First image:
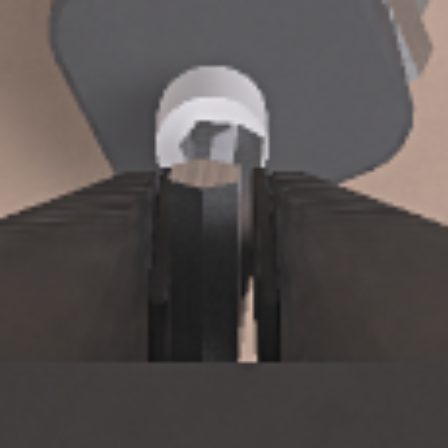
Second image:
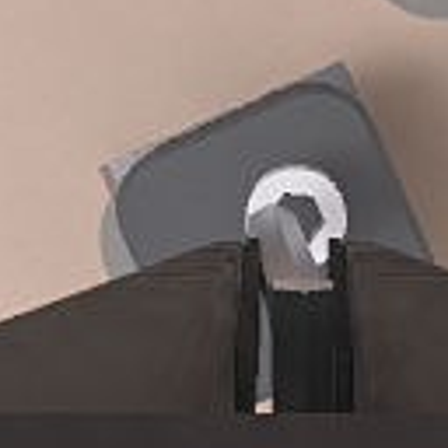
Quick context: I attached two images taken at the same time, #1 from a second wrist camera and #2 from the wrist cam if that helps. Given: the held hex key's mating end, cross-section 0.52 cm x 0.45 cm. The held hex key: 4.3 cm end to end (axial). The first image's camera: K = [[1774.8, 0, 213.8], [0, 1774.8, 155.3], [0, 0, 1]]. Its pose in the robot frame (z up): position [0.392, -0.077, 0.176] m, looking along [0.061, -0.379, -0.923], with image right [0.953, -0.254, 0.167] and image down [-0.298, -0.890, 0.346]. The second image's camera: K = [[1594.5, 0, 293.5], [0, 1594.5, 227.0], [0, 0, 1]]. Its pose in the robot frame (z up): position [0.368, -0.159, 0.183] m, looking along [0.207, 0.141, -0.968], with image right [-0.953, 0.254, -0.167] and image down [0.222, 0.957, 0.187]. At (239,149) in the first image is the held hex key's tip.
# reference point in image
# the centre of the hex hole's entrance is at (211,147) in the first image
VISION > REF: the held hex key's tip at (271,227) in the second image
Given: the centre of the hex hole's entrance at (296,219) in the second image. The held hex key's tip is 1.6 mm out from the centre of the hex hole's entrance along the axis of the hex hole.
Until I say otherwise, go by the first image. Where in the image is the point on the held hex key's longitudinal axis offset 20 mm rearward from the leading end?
(224,242)
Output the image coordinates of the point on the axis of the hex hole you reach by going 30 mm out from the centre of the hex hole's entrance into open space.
(208,315)
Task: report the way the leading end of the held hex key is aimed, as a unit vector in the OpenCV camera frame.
[0.07, -0.37, 0.93]
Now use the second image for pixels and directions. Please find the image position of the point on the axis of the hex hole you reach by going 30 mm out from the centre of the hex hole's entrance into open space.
(299,258)
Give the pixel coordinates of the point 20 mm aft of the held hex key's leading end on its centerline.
(284,266)
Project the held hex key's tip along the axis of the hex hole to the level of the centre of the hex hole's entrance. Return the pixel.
(271,225)
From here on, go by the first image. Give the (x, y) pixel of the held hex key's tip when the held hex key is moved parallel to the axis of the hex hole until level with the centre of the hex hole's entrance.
(238,142)
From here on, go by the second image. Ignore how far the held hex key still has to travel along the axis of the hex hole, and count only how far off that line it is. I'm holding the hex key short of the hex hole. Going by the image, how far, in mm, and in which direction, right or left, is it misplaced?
2.4 mm, left
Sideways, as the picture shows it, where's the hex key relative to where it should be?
Too far left
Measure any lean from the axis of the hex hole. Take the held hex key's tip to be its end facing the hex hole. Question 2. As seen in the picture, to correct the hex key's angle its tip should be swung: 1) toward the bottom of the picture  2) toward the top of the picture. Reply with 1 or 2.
1
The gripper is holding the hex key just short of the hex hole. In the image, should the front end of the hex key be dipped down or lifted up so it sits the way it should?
down
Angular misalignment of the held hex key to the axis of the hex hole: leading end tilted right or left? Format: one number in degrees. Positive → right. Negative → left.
-4
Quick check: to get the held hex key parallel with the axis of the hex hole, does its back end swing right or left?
Left
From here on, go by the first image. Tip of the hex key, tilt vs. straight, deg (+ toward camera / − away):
-3°
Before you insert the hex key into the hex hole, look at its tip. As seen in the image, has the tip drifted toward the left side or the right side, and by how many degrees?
The right side, 4 degrees
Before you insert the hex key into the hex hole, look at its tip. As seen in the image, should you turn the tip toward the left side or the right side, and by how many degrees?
The left side, 4 degrees
